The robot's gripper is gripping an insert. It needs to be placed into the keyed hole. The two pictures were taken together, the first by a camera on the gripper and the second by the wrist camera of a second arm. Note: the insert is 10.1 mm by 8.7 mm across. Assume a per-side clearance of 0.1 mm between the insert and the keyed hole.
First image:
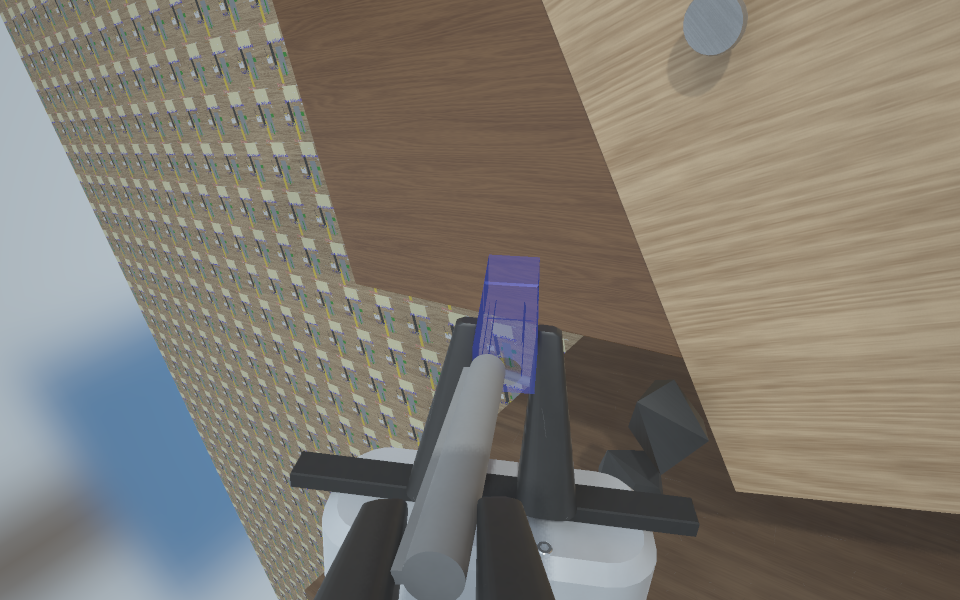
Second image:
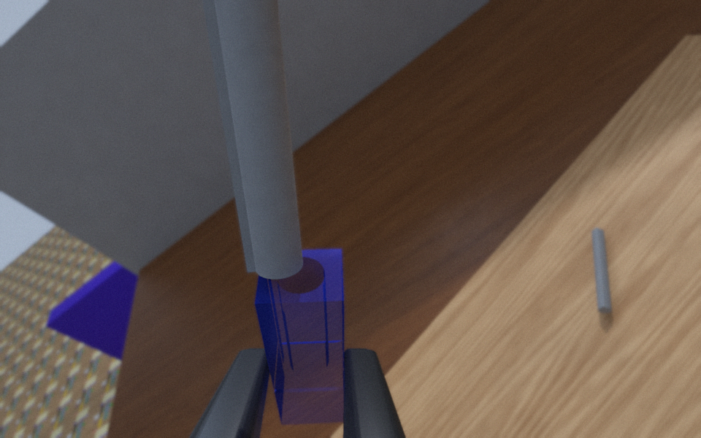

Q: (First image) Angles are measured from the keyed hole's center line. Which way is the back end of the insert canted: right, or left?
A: It's canted left.

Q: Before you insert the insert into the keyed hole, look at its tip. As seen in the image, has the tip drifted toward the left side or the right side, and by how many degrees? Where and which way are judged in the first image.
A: The right side, 2.6 degrees

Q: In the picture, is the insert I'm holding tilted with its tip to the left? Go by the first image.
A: No

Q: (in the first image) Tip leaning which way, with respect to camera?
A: Away from the camera.

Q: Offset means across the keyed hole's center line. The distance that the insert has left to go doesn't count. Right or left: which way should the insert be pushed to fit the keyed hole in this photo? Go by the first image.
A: It should be pushed to the right.

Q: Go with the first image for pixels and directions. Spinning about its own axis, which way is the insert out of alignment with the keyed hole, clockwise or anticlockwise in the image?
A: It's out anticlockwise.

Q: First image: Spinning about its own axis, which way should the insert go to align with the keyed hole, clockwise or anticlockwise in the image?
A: It should go clockwise.

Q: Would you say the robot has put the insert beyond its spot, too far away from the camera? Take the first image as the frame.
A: No

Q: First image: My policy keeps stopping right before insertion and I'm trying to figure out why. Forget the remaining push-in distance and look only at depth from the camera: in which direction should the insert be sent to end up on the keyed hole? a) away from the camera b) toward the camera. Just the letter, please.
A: a
